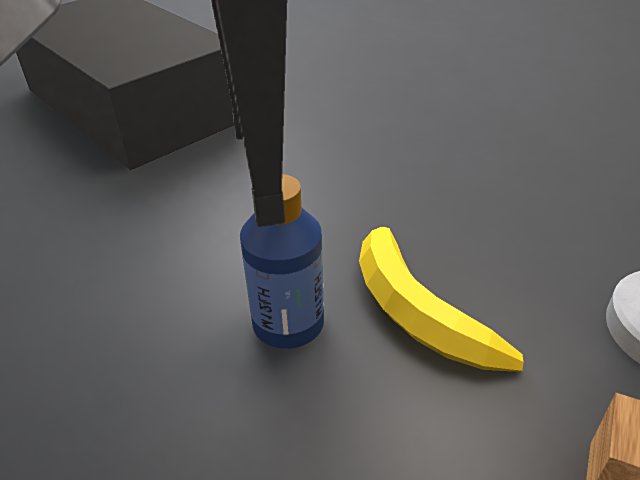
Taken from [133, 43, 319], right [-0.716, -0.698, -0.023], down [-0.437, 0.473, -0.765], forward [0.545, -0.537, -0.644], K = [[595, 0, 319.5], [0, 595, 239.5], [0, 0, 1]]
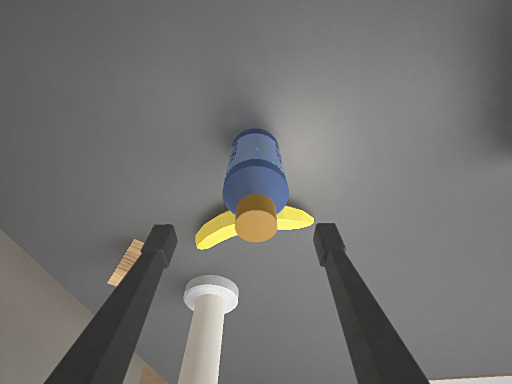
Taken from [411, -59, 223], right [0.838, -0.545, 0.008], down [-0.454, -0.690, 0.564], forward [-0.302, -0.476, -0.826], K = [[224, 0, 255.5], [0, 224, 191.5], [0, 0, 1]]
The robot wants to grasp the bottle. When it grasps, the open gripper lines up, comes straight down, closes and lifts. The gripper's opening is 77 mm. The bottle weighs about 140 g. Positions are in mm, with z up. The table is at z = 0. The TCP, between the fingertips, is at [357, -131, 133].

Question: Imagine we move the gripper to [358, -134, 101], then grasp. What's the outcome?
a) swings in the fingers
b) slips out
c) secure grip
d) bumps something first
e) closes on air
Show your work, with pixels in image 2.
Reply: Open fingertips: [193, 202] and [306, 201]
Their height above the table: 101 mm
Way in: clear.
The fingers overlap it by 15 mm from their tips.
Width at the pads: 27 mm
Once gripped, the pads press on it about 15° from head-on.
Weight: about 140 g
Center of mass: [255, 174], 10 mm horizontally from the middle of where it's gripped
The pads can hold that.
Answer: c

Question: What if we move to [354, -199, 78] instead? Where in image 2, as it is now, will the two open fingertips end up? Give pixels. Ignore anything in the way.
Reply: [243, 237] and [328, 236]

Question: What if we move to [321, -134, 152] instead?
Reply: [120, 288] and [262, 287]

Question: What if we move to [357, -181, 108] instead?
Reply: [232, 249] and [334, 249]

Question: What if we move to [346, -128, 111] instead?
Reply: [169, 213] and [288, 212]
